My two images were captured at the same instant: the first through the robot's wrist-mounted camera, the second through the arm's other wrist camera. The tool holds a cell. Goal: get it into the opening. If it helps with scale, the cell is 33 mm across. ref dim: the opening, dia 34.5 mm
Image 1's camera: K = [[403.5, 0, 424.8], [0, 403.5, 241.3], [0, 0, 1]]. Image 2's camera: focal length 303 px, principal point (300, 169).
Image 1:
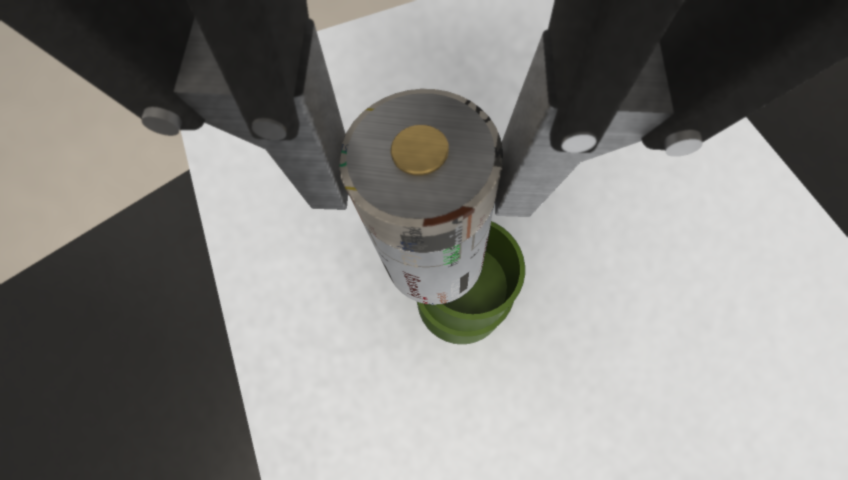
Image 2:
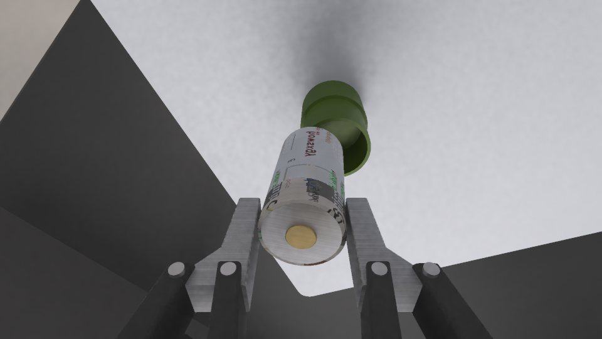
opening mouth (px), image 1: (471, 265)
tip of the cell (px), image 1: (434, 256)
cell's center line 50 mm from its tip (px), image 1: (423, 180)
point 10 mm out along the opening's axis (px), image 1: (473, 256)
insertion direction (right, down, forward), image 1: [0.02, 0.35, 0.94]
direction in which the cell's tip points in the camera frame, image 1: [0.07, 0.38, 0.92]
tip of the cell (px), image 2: (312, 154)
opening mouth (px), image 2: (336, 149)
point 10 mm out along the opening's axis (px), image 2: (337, 159)
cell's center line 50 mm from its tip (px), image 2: (303, 216)
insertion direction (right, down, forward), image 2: [0.04, -0.55, 0.83]
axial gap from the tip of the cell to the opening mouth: 0.7 cm
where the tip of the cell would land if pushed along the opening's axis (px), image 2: (312, 148)
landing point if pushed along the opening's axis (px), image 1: (433, 263)
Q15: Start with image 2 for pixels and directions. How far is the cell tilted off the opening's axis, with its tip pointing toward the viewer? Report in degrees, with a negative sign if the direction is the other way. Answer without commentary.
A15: -2
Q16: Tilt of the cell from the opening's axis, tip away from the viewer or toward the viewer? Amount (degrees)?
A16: away, 2 degrees
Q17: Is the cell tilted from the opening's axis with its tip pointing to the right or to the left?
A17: right
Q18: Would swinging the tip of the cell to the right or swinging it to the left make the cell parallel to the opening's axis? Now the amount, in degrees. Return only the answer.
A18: left, 3 degrees
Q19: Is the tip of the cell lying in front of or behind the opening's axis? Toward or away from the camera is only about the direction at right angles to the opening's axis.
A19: in front
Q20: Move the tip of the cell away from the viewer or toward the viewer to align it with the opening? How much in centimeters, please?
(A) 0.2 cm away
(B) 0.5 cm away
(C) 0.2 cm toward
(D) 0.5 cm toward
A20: A
